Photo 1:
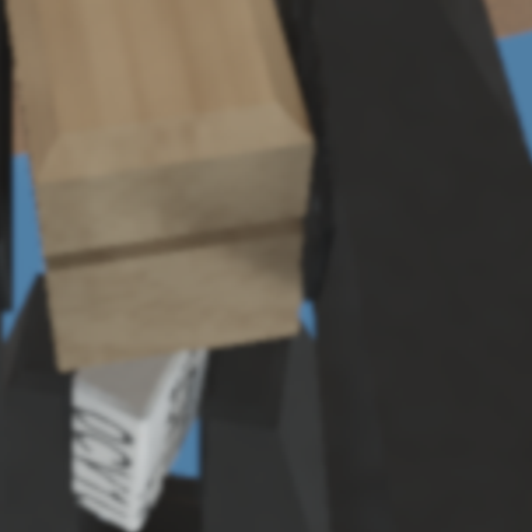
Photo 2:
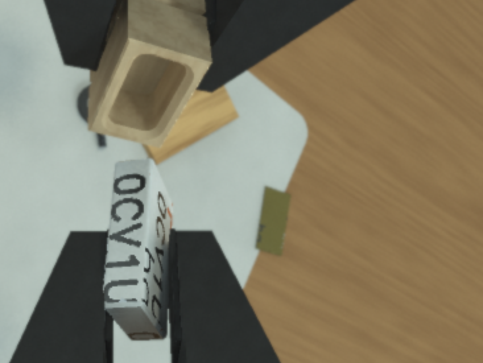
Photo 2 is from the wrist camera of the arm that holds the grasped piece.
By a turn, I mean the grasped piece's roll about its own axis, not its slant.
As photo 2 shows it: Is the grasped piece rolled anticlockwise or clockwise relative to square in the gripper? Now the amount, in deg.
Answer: anticlockwise, 17°
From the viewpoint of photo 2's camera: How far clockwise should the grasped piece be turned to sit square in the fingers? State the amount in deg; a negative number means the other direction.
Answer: 17
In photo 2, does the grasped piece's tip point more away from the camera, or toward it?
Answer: away
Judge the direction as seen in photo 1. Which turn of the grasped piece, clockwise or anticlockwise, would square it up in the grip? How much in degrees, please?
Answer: anticlockwise, 17°
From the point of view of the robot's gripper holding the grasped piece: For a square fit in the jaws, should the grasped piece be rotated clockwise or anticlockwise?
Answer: clockwise
